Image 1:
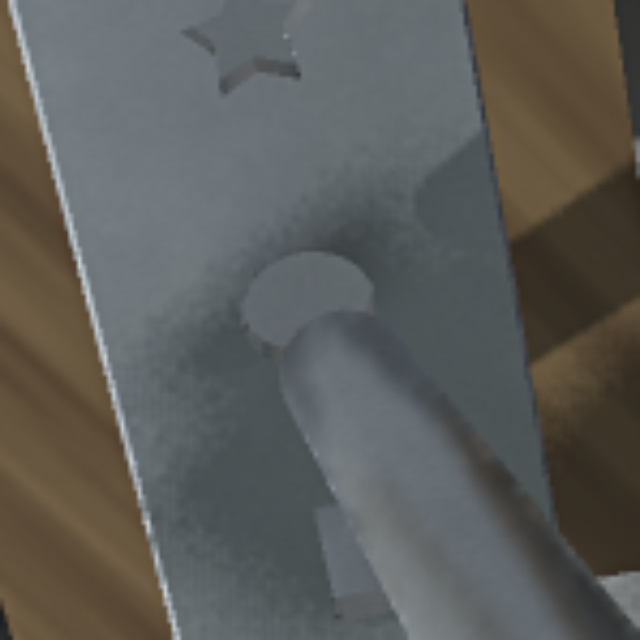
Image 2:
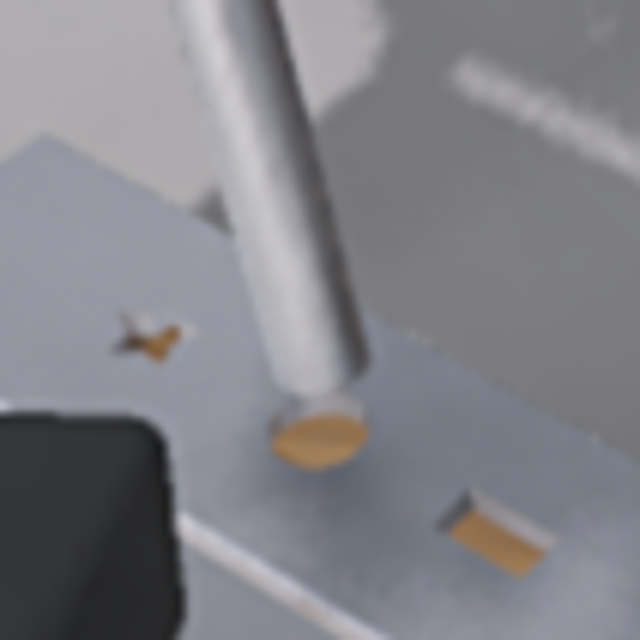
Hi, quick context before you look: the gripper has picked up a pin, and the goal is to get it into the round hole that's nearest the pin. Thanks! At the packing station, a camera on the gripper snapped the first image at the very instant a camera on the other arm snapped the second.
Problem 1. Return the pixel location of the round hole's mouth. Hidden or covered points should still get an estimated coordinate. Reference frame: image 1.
(309, 311)

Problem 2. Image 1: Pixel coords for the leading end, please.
(344, 372)

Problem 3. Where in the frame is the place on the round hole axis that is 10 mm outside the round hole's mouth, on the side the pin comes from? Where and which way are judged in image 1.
(334, 389)

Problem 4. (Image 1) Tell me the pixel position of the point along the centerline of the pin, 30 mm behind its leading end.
(463, 553)

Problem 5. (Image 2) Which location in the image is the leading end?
(324, 369)

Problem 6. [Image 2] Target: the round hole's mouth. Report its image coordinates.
(318, 429)

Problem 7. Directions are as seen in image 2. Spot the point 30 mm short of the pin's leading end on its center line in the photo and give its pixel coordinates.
(241, 66)

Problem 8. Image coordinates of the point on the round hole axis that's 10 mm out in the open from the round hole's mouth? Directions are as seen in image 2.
(306, 349)

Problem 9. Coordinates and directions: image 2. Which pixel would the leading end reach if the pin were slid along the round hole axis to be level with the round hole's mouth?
(332, 425)

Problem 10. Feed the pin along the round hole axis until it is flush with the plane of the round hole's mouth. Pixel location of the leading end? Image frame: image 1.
(326, 317)

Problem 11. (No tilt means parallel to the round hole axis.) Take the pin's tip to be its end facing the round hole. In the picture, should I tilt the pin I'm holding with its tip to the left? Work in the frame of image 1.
No

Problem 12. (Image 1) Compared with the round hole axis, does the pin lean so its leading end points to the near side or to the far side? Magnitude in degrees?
far side, 13°

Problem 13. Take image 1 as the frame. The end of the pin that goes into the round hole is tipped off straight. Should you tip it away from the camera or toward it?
toward

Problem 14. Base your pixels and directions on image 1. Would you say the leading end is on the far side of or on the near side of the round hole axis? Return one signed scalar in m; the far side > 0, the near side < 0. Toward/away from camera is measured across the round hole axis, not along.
+0.0008

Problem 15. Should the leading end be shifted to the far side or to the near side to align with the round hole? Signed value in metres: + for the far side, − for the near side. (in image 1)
-0.0008

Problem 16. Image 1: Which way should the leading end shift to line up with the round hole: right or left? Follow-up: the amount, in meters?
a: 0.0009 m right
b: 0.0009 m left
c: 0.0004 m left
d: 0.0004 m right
b

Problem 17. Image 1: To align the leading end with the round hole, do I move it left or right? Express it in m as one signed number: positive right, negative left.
-0.0009

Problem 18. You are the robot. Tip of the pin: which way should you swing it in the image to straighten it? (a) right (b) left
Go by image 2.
b

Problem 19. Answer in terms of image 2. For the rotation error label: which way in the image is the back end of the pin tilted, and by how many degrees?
Left, 6°
